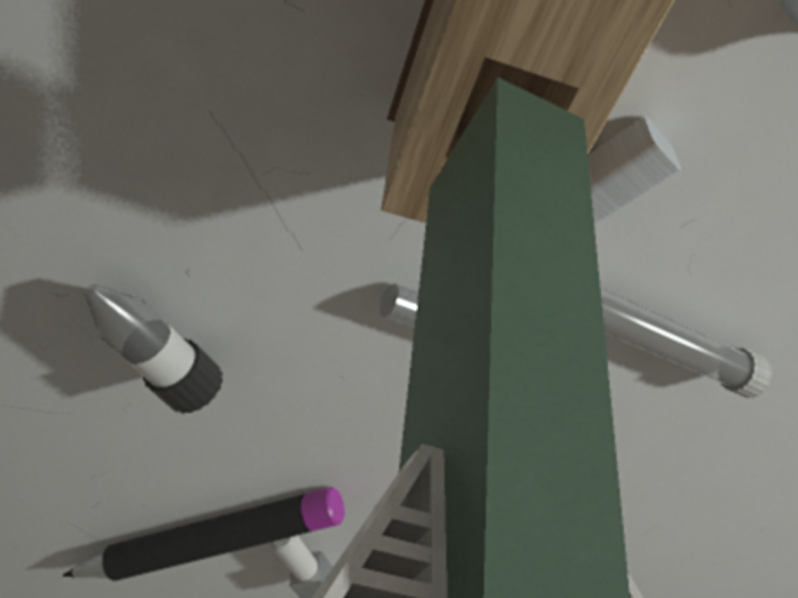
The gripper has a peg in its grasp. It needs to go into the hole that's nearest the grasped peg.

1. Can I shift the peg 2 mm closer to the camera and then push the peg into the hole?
Not yet. That move goes the wrong way. Turn the peg 8 degrees counterclockwise, as seen from its tail end. Move the peg 2 mm farther from the camera. Then slide it straight in.

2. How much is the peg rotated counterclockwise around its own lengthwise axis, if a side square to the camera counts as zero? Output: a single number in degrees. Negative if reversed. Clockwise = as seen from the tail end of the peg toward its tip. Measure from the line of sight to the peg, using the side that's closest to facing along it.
-28
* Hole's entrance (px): [505, 133]
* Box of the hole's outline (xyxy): [437, 56, 579, 198]
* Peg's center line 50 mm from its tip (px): [500, 364]
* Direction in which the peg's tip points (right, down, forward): [0.02, -0.74, 0.68]
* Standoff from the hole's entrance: 10 mm
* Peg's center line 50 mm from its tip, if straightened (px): [501, 365]
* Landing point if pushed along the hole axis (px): [504, 124]
